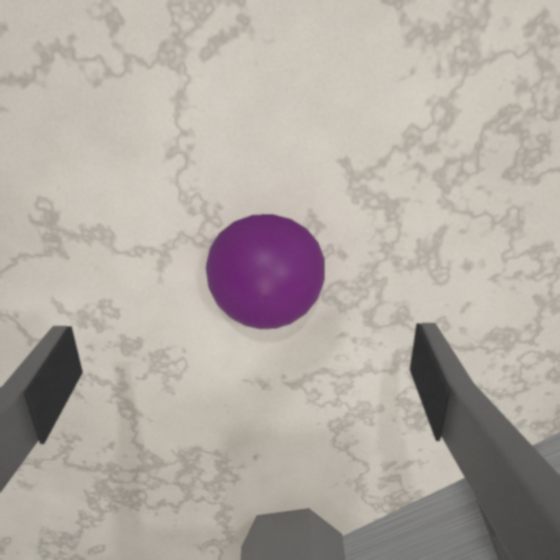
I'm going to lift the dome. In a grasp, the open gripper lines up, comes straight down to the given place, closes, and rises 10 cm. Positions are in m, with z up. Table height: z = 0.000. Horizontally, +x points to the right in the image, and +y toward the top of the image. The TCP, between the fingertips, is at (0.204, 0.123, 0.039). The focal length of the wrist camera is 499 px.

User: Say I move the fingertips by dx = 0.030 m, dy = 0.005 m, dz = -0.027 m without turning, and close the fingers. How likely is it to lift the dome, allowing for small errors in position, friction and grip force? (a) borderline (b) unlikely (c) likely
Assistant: a

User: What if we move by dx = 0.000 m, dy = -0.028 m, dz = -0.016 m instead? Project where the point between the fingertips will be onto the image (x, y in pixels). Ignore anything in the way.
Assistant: (250, 387)
